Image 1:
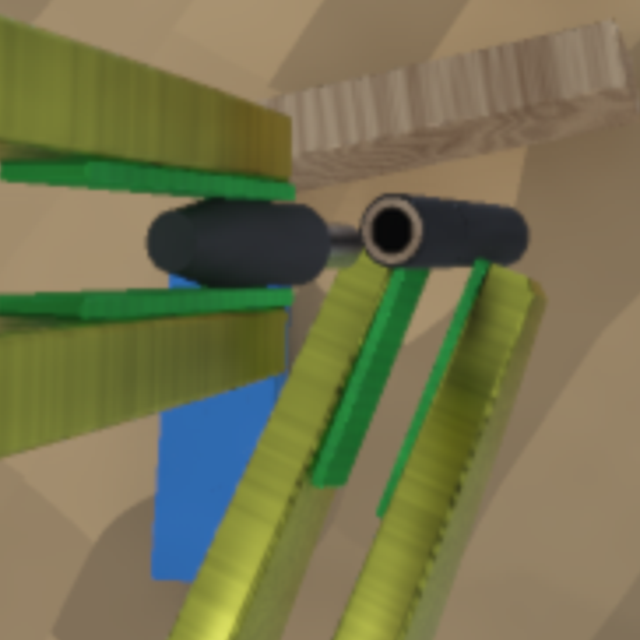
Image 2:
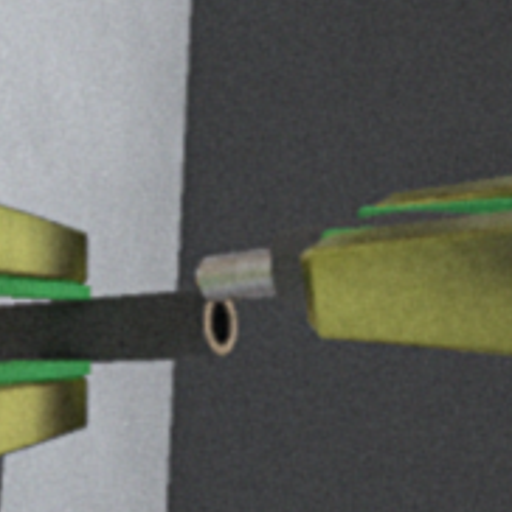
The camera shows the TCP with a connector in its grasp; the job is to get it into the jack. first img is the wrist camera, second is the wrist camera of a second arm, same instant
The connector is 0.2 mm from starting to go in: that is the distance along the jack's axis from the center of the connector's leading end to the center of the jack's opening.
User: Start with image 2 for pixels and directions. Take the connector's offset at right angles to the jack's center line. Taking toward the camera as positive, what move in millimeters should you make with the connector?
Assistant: -3.4 mm

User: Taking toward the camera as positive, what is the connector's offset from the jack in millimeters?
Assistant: 3.4 mm
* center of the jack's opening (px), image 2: [220, 323]
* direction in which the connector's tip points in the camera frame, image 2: [-0.83, 0.09, 0.55]
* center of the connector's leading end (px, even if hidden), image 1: [345, 245]
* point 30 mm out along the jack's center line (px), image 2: [467, 309]

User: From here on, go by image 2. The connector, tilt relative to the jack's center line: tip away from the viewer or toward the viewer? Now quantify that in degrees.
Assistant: 1 degree away
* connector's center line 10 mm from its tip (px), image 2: [280, 270]
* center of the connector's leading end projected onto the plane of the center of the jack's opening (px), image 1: [346, 245]
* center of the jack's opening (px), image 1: [391, 230]
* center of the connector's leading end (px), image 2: [205, 280]
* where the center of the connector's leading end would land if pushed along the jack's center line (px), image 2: [204, 281]

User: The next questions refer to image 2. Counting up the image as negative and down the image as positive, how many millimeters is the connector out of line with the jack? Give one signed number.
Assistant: -5.2 mm

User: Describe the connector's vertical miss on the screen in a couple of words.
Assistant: Too far up
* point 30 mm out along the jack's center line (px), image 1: [255, 223]
